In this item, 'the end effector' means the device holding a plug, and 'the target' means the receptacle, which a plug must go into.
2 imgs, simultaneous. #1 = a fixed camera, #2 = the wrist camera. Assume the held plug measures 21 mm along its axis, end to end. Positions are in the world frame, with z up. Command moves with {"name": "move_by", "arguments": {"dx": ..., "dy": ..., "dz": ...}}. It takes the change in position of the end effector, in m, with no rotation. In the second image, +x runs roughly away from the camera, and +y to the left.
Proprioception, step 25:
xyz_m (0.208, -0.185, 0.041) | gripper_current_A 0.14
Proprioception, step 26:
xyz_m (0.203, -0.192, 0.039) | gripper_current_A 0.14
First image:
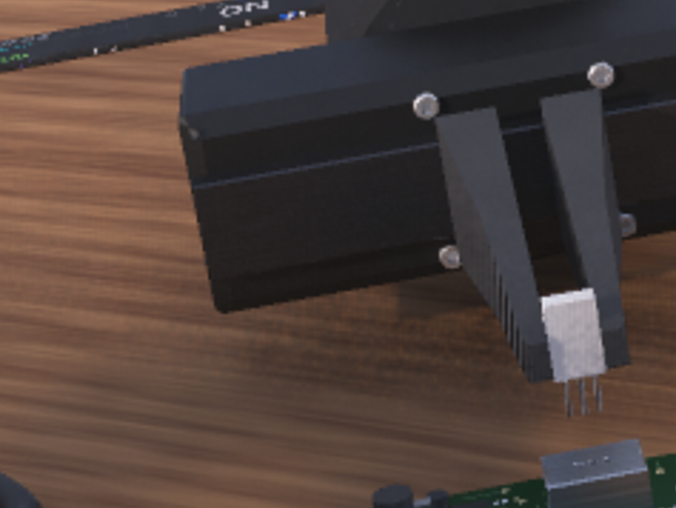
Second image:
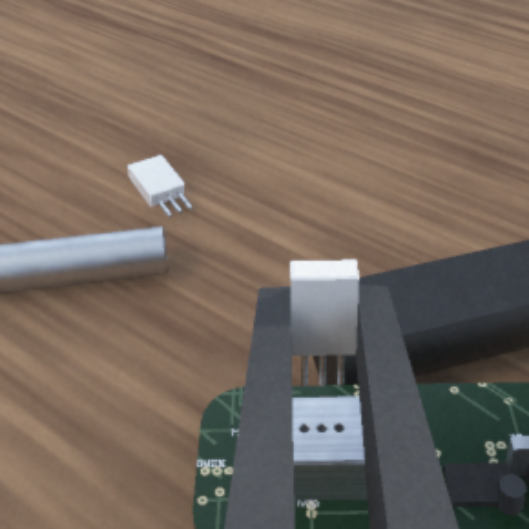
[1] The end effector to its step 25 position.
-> {"name": "move_by", "arguments": {"dx": 0.005, "dy": 0.007, "dz": 0.002}}
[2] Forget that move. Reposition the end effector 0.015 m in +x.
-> {"name": "move_by", "arguments": {"dx": 0.015, "dy": 0.000, "dz": 0.000}}
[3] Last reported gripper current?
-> 0.14 A
